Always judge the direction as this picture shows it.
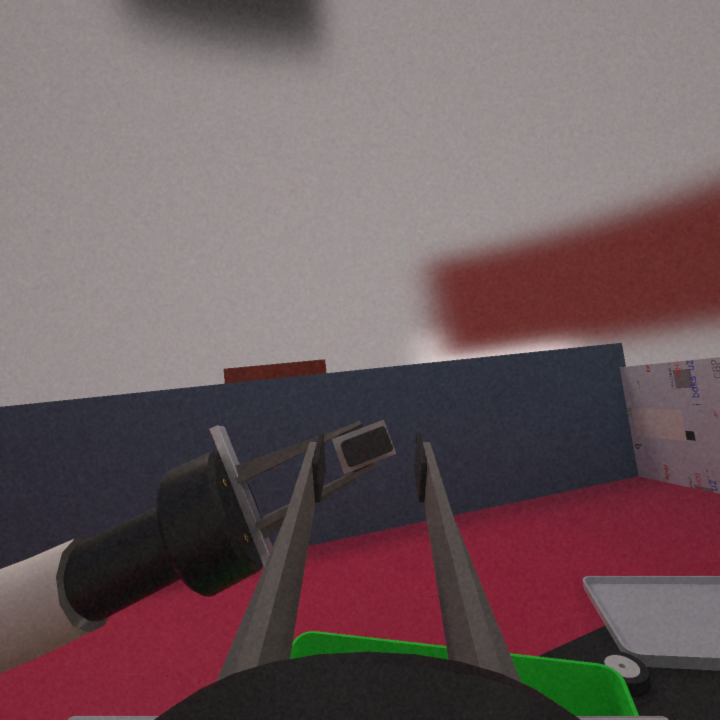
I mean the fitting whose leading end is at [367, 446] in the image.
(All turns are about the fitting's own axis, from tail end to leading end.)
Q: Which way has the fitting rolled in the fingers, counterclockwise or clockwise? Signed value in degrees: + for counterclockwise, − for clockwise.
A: -5
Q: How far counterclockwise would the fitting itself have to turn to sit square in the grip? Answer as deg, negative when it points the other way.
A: +5
